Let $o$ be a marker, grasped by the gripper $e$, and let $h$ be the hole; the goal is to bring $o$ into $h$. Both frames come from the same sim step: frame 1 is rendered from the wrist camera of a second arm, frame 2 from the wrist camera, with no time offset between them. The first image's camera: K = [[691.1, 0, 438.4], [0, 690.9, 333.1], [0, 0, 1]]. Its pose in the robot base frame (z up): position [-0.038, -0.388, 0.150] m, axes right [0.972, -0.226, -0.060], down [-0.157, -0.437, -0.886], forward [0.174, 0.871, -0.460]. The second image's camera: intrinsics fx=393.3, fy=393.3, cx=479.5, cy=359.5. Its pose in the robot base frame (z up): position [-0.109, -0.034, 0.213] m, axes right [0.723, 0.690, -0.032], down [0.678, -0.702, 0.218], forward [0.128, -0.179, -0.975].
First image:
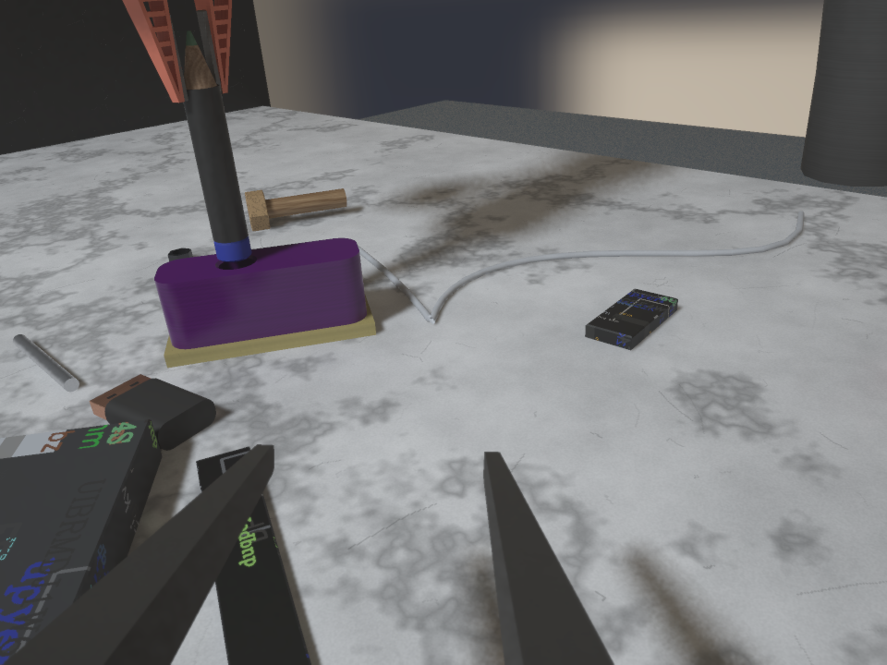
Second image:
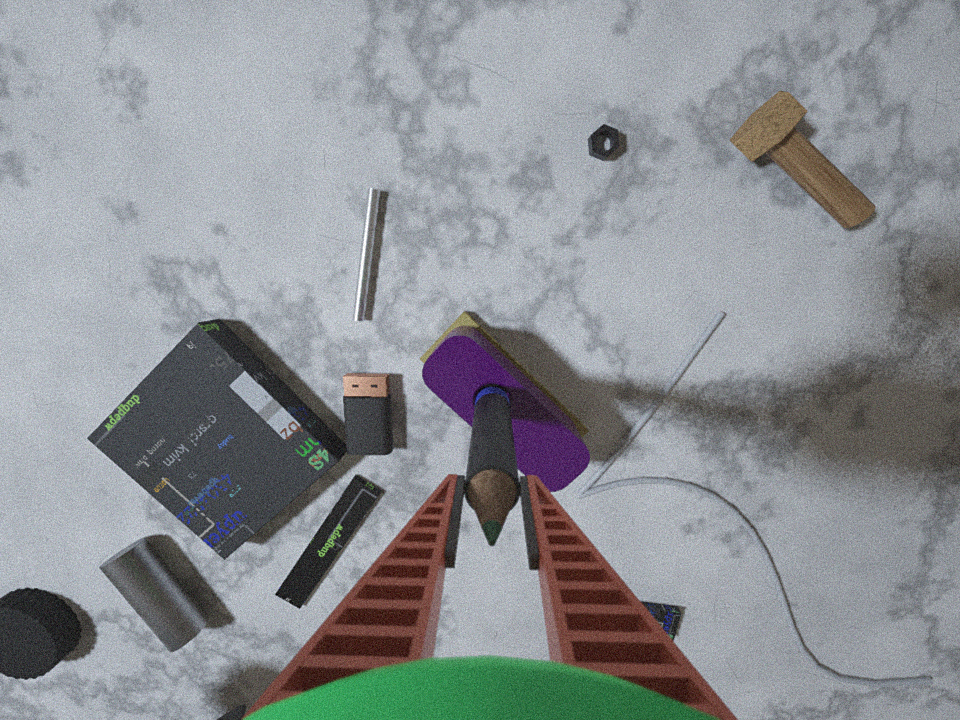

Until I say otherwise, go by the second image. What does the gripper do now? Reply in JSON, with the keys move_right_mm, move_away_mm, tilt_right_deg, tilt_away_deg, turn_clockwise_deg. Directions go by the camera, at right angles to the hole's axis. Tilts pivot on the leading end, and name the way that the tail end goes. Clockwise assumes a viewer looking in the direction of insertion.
{"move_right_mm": 0.1, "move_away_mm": 0.1, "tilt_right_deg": 0, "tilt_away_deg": 0, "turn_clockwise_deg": 0}

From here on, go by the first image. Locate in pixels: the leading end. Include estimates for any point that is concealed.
(234, 256)

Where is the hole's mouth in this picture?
(236, 261)

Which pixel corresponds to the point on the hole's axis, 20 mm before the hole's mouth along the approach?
(227, 220)

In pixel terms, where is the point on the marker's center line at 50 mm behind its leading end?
(212, 146)

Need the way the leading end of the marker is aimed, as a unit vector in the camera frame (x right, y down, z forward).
[0.05, 0.88, 0.46]

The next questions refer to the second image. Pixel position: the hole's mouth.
(492, 401)

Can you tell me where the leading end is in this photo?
(492, 402)

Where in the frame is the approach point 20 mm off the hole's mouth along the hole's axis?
(492, 416)

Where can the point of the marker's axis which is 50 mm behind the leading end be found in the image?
(492, 451)

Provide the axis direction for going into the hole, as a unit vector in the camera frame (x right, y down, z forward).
[0.03, -0.22, 0.98]

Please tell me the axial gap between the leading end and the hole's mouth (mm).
2 mm

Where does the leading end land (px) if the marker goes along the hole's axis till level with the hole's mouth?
(492, 400)

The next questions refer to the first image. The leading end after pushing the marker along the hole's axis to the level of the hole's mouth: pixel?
(236, 261)
